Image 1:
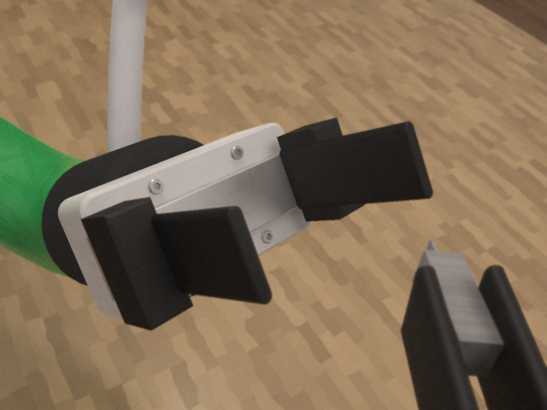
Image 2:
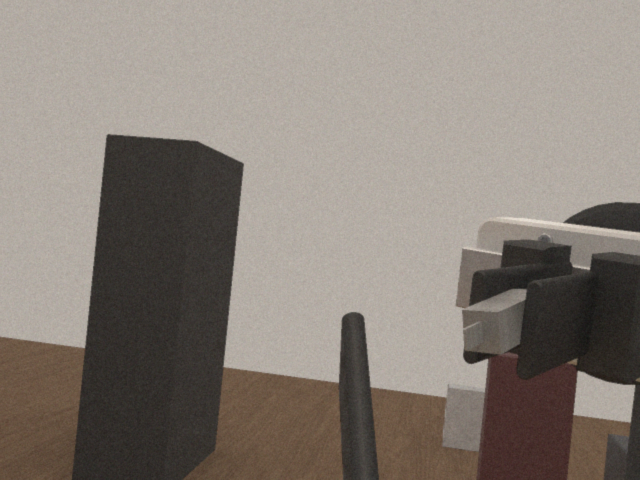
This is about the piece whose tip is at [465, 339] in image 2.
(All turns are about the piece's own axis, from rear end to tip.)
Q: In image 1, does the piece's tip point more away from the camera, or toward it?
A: away
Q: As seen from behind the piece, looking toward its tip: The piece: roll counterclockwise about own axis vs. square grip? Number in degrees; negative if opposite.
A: -9
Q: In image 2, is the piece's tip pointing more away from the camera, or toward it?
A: toward
